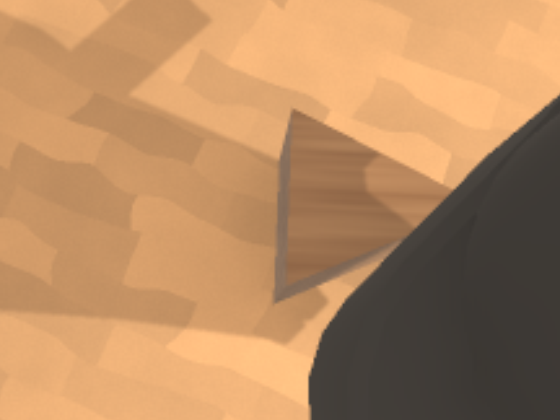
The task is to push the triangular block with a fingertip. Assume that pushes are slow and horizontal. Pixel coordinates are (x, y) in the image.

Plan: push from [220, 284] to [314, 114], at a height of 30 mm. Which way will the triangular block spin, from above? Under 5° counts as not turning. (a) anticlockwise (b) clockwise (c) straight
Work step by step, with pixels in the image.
In the image, it goes mostly up.
The center of mass is at [339, 217]. Projected to the push's height, it's at [346, 208].
The push's line passes left of the center of mass.
Pushing up, left of the center of mass, turns it clockwise.
Answer: b
